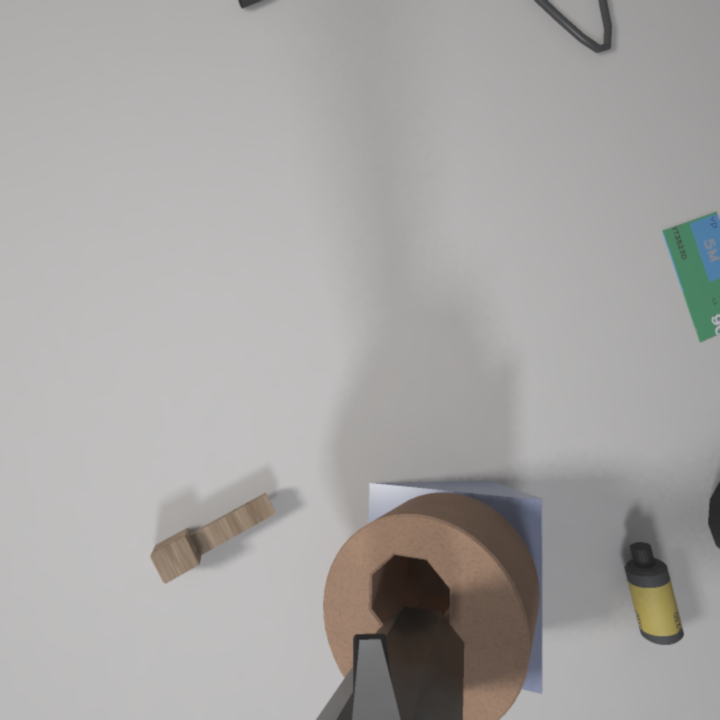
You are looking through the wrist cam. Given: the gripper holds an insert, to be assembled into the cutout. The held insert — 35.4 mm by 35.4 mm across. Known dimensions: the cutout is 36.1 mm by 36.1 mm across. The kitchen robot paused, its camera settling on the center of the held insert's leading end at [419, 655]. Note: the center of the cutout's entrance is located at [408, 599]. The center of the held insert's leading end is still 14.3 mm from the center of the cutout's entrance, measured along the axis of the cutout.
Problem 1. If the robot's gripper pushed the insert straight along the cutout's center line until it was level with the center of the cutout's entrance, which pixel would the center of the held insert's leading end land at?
[428, 640]
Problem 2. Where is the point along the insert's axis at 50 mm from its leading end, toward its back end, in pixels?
[405, 702]
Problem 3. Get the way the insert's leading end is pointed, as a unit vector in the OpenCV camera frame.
[0.20, 0.27, 0.94]
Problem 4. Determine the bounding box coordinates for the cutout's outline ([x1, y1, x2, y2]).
[370, 556, 449, 644]
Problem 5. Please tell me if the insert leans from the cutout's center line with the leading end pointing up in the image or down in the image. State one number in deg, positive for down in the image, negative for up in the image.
11
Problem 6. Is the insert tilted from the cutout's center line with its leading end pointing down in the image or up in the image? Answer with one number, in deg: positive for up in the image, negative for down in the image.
-11
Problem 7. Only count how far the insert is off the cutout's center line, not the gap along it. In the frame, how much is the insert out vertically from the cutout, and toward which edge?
15.8 mm, toward the bottom edge
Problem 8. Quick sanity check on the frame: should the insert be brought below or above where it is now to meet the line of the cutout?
Above
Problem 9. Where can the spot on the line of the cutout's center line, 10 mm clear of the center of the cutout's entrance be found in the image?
[401, 608]
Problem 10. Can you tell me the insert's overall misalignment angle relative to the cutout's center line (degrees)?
16°
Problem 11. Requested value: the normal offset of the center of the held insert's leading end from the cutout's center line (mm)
18.1 mm
